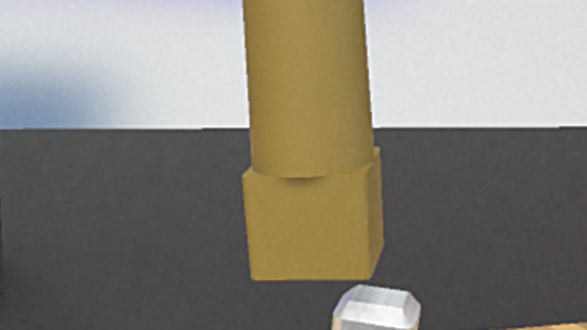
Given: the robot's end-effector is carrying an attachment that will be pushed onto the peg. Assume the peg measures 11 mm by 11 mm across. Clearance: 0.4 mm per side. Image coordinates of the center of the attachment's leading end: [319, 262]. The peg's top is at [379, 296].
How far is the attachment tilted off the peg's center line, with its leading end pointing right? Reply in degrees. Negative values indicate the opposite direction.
9
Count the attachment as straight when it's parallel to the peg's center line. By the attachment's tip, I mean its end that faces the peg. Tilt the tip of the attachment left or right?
Left
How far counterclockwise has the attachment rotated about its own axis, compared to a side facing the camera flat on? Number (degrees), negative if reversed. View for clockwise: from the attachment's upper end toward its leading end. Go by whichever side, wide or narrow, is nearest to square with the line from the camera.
-11
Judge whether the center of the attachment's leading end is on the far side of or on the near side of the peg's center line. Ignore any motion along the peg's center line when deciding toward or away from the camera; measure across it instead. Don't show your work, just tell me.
far side
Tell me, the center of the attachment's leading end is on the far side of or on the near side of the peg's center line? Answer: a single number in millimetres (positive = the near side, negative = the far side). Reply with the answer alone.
-1
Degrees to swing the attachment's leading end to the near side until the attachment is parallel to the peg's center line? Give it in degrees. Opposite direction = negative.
0
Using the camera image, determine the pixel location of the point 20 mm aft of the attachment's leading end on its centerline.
[310, 116]
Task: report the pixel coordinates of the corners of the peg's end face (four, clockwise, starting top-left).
[357, 283], [409, 291], [403, 309], [347, 301]
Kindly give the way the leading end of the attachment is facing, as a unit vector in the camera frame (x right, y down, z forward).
[0.08, 0.92, 0.38]
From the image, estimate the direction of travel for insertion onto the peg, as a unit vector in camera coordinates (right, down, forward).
[-0.07, 0.92, 0.39]
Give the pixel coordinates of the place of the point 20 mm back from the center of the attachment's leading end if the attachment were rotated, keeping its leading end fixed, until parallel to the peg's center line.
[333, 116]
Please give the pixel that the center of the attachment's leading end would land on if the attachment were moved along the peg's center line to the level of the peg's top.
[317, 286]
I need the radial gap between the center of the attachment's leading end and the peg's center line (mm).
9
